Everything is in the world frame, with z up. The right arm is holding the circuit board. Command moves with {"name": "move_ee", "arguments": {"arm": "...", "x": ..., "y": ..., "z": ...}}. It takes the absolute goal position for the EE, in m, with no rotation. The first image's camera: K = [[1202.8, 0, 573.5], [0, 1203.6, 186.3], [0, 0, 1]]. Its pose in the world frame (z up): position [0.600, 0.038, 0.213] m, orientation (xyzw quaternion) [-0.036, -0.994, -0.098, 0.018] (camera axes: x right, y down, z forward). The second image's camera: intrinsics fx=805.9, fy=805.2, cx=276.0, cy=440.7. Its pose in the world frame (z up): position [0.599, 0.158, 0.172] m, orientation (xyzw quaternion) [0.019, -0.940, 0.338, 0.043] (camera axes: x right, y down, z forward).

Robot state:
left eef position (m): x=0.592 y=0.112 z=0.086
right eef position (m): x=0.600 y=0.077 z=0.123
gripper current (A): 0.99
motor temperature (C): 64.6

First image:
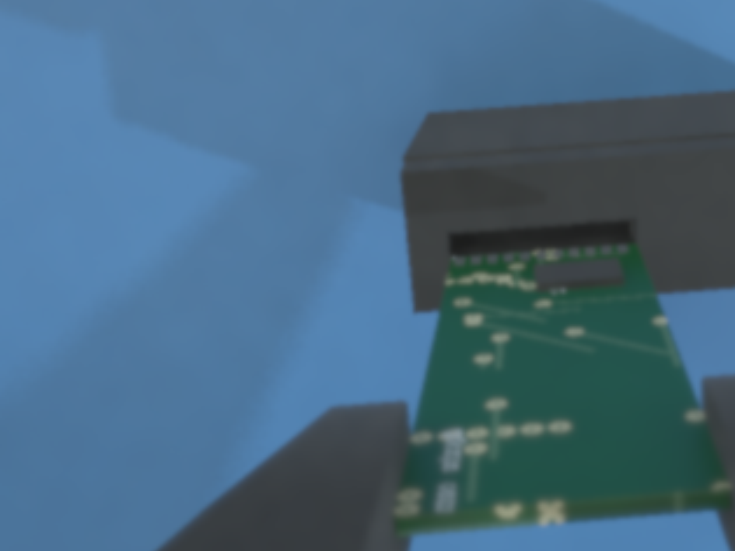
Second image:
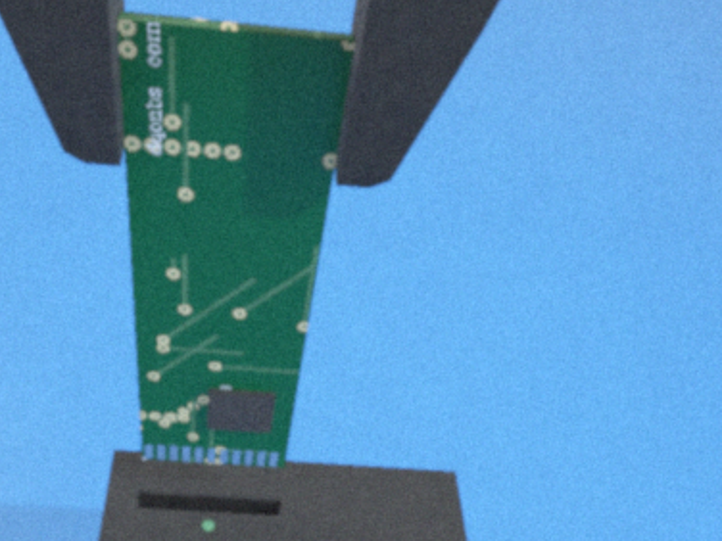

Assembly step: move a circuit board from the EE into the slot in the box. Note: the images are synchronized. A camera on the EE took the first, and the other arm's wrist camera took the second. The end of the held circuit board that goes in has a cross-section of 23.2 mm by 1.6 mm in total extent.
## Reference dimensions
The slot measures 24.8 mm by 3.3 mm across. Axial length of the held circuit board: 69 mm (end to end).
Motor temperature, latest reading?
64.6 C

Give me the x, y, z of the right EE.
x=0.600 y=0.077 z=0.123

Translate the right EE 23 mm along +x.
{"name": "move_ee", "arguments": {"arm": "right", "x": 0.623, "y": 0.077, "z": 0.123}}
